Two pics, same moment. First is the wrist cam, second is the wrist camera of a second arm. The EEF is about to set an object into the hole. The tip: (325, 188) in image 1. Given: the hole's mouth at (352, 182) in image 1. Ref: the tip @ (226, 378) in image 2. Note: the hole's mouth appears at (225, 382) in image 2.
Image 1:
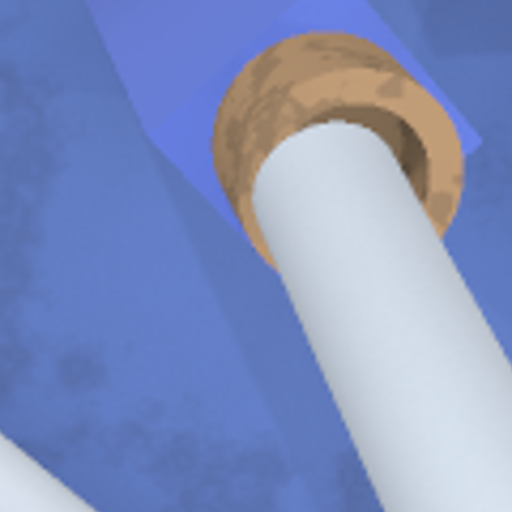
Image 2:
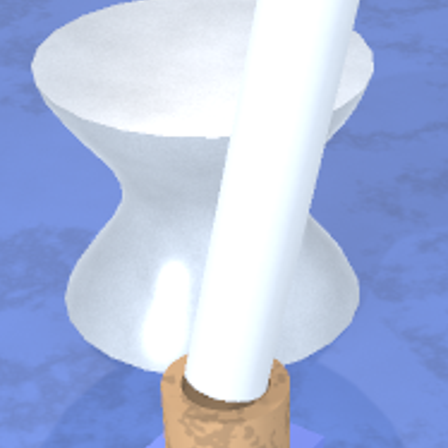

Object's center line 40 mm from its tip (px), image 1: (459, 458)
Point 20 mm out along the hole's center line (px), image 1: (406, 253)
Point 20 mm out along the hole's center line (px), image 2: (222, 282)
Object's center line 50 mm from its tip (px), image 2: (289, 85)
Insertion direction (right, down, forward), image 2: [-0.02, 0.75, 0.66]
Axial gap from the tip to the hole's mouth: 3.4 mm
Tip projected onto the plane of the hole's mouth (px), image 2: (226, 395)
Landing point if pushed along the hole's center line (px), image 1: (317, 177)
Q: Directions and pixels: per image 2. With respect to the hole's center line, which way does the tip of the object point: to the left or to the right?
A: Left
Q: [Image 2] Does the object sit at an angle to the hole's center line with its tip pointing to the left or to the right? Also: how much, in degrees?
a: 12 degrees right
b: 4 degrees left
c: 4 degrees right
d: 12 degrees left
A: d
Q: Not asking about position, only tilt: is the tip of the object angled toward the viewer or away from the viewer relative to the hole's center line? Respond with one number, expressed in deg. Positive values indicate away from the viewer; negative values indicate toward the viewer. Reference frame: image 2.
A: -6
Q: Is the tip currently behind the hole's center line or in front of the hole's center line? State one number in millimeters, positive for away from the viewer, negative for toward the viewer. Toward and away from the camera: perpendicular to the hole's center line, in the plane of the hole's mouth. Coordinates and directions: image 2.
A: -3.4
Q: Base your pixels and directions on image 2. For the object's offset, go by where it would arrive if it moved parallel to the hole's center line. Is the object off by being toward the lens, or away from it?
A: Toward the lens, 3.4 mm.
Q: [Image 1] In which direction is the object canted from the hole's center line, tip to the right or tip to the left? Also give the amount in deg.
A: Left, 1 degree
